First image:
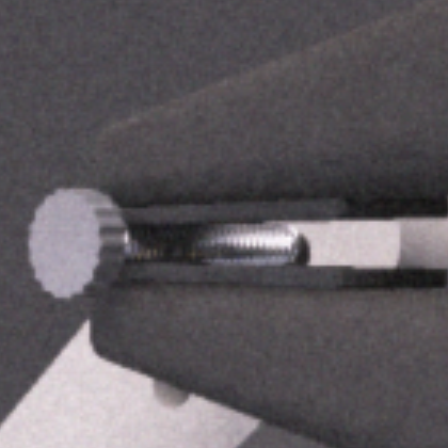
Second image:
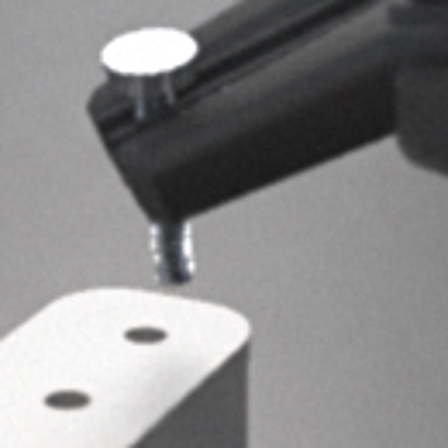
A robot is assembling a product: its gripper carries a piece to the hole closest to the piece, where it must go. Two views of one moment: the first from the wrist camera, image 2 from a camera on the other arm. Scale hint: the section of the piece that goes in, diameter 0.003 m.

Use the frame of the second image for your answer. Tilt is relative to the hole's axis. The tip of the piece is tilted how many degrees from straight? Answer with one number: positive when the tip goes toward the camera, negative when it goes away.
-9.1°

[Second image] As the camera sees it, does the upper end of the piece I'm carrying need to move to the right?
Yes

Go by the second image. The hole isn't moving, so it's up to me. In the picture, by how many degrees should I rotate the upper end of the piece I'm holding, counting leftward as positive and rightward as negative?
-5.9°

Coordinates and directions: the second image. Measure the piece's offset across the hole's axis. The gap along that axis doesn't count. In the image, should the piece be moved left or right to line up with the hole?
Left

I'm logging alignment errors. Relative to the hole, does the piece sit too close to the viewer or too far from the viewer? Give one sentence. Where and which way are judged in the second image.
It sits too far from the viewer.

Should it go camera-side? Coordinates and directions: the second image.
Yes.
